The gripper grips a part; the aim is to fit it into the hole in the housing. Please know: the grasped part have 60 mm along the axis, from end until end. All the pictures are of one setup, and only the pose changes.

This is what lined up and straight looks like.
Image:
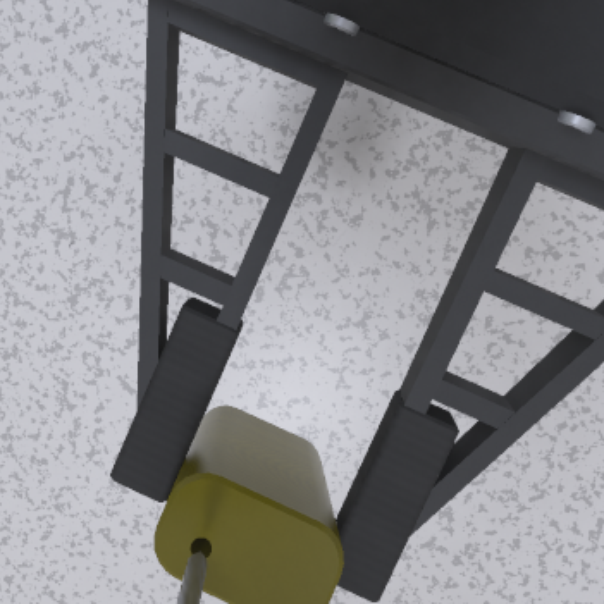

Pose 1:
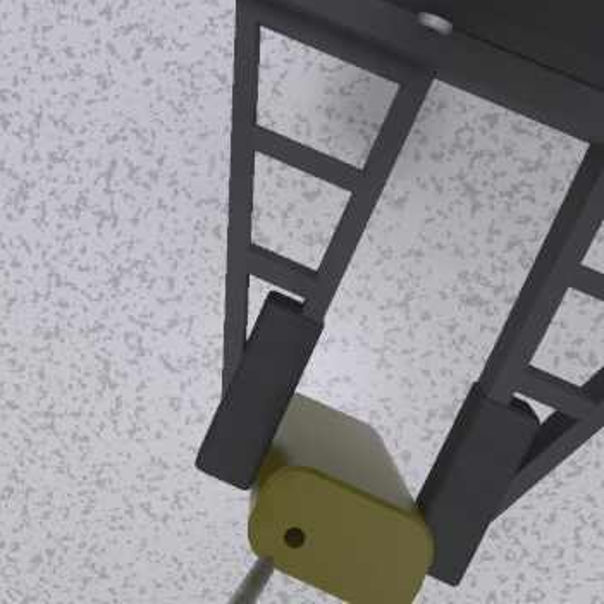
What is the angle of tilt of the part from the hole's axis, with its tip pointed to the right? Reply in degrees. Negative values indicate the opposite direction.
13
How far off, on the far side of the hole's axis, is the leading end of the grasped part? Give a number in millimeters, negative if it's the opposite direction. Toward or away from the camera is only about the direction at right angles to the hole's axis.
0.1
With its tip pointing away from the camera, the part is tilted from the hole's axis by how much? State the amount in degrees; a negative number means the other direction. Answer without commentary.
3
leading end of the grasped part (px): [271, 556]
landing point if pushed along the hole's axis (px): [270, 539]

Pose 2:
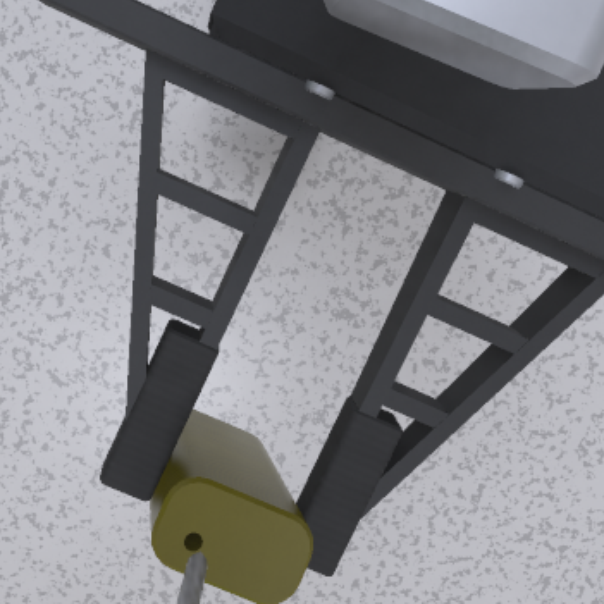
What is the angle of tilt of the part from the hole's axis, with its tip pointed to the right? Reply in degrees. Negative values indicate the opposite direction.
9
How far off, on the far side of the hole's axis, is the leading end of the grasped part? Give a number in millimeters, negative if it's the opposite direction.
-6.0
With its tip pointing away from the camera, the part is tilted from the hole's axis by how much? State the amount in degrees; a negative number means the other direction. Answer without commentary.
4
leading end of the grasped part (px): [200, 553]
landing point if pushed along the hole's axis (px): [190, 503]

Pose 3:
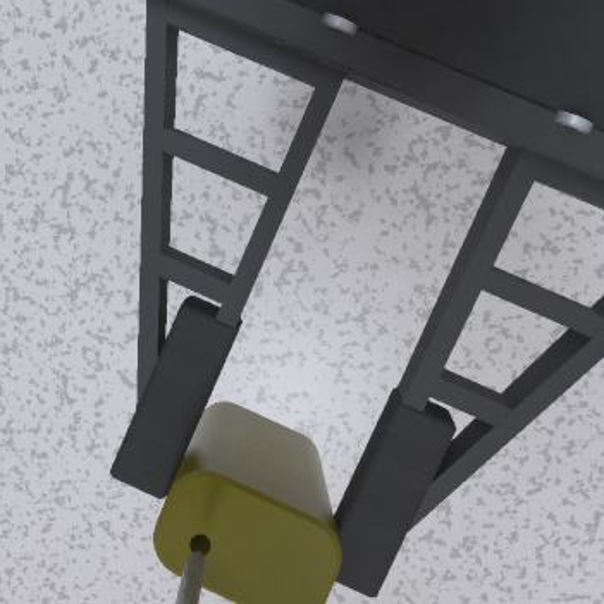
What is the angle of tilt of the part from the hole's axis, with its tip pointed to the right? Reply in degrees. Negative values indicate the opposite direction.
0
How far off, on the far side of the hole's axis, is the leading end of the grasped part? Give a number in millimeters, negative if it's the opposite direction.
0.0
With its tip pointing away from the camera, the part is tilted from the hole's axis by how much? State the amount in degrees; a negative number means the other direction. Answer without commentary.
0
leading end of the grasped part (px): [198, 552]
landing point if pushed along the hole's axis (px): [200, 545]

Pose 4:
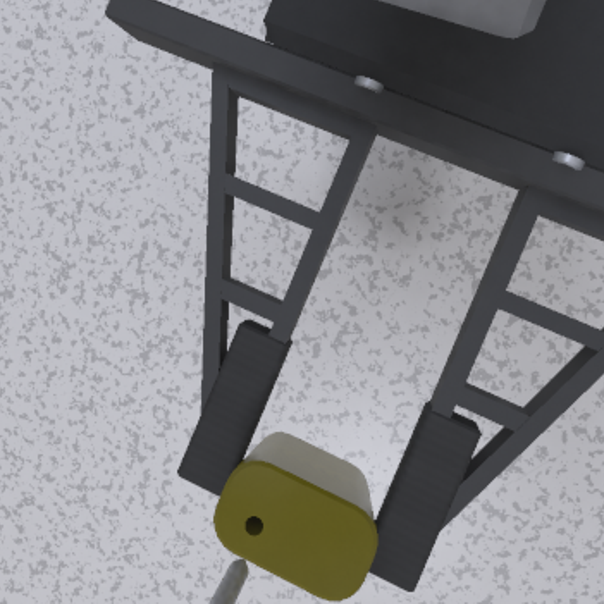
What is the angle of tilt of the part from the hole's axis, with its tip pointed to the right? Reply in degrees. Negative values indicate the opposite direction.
3
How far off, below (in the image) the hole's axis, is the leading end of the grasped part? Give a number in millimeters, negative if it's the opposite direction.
0.2
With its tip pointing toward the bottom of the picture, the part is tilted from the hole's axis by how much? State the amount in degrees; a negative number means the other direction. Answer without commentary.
-5
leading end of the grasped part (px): [243, 560]
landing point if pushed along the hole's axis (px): [259, 527]

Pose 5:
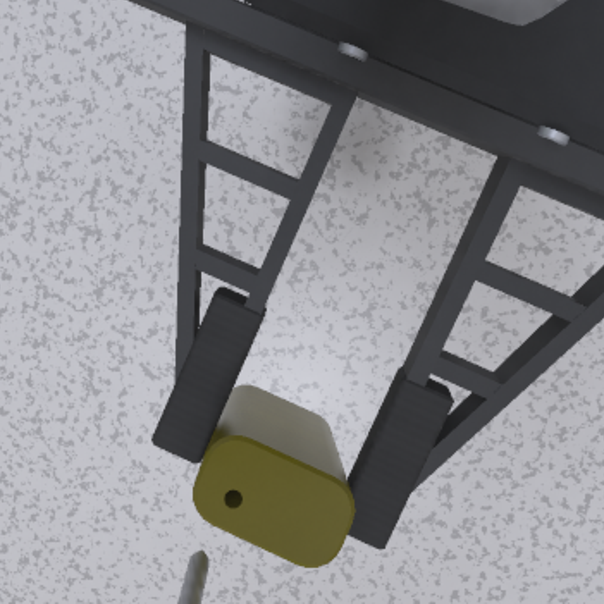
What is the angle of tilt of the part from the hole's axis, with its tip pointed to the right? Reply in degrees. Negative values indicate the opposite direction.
0
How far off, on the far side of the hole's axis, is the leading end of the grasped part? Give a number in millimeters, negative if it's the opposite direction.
1.2
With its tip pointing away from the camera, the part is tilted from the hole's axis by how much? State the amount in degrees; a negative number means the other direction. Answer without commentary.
0
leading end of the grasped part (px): [202, 551]
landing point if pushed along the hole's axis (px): [213, 502]

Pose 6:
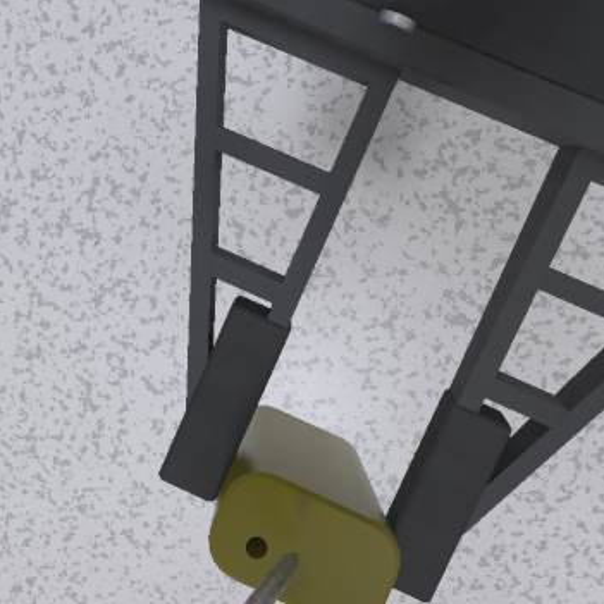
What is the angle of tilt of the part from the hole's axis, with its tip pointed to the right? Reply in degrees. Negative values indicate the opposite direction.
17
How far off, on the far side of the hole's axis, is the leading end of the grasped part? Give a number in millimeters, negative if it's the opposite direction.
-0.2
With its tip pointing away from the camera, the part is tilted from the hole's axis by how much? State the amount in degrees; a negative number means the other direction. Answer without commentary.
-1
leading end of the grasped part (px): [296, 553]
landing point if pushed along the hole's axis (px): [296, 546]
